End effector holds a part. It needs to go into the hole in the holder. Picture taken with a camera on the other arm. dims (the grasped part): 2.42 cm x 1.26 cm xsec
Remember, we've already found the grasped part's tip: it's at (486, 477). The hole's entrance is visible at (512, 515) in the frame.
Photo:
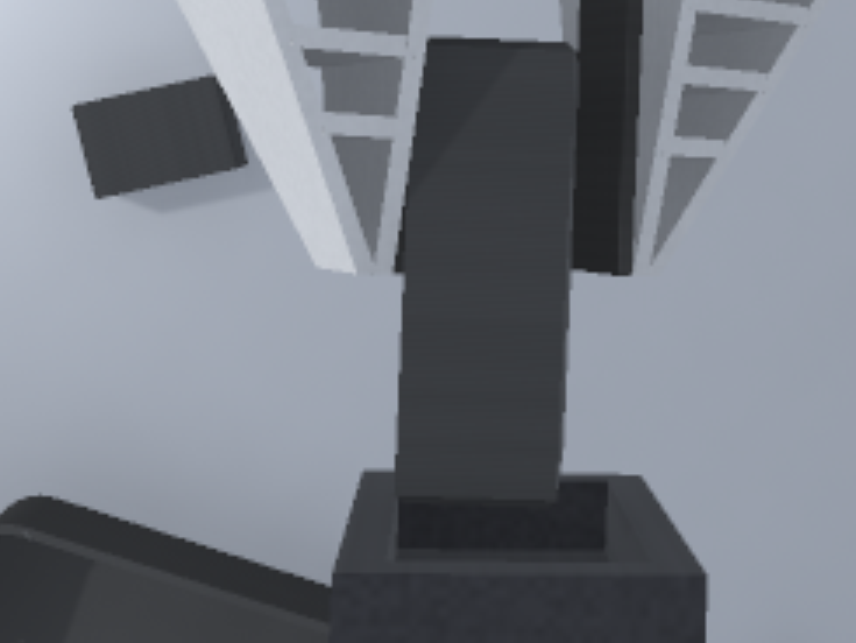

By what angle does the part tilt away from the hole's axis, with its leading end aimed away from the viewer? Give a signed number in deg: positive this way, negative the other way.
0
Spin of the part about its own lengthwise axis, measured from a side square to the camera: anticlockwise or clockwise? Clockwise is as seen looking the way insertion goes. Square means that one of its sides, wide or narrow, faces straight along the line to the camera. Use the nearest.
Clockwise
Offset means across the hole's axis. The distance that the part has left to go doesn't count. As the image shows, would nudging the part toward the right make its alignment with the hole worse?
No
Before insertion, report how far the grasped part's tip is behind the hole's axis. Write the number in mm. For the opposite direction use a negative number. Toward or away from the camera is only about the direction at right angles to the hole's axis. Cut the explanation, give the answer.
2.3
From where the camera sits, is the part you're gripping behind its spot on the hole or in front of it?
Behind
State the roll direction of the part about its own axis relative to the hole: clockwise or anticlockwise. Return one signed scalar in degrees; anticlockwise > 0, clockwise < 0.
-6
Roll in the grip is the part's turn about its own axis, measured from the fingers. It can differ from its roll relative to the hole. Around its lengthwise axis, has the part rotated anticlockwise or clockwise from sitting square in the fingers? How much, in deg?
32 degrees clockwise
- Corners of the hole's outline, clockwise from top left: (399, 478), (608, 481), (652, 562), (386, 560)
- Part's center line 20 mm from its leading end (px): (496, 245)
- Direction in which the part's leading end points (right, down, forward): [-0.04, 1.00, 0.00]
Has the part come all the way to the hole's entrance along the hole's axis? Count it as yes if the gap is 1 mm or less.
No
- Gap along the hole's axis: 2.7 mm
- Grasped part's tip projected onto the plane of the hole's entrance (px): (485, 509)
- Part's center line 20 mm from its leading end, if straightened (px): (496, 245)
